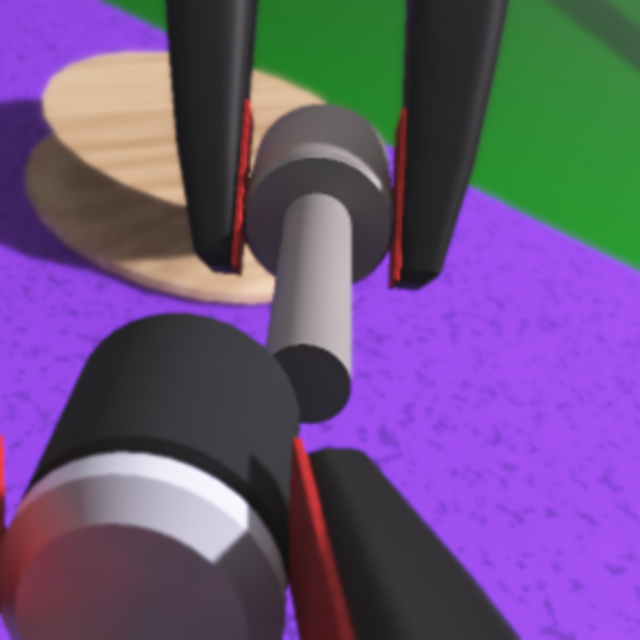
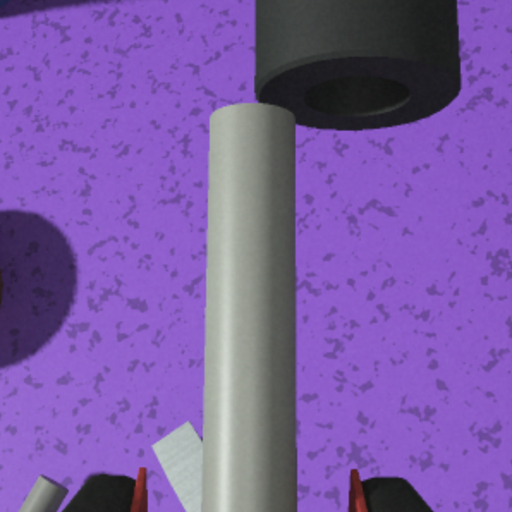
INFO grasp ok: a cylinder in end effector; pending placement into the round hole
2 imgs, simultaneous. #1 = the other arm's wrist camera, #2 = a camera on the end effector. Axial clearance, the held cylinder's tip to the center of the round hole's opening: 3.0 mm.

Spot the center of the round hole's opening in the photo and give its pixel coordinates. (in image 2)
(356, 97)
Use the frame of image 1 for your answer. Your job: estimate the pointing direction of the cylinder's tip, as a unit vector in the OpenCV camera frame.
[-0.20, 0.29, -0.94]
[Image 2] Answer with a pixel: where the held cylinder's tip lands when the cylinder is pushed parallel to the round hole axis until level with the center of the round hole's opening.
(252, 87)
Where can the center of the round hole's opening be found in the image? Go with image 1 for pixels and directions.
(186, 413)
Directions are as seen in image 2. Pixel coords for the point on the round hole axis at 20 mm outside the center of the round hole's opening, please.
(361, 321)
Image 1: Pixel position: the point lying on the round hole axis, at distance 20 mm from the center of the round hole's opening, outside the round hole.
(214, 304)
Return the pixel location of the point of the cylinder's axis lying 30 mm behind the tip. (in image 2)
(249, 483)
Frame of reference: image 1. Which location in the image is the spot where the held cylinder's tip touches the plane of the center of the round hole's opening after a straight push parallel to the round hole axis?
(304, 403)
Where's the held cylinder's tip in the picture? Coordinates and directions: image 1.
(305, 384)
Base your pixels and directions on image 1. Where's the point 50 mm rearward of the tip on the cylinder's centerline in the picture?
(320, 174)
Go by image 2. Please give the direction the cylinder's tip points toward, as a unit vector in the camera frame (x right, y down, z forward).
[0.01, -0.97, 0.25]
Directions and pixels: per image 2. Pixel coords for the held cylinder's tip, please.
(252, 119)
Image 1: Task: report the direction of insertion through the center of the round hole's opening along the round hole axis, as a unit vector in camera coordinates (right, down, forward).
[-0.20, 0.27, -0.94]
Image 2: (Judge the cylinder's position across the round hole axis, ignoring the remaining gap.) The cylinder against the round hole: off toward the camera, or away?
toward the camera
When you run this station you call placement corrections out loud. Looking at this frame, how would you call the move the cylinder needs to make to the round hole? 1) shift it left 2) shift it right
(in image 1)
1
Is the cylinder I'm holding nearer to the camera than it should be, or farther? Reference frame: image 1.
It's nearer than it should be.
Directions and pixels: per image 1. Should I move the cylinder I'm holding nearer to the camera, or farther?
I should move it farther.
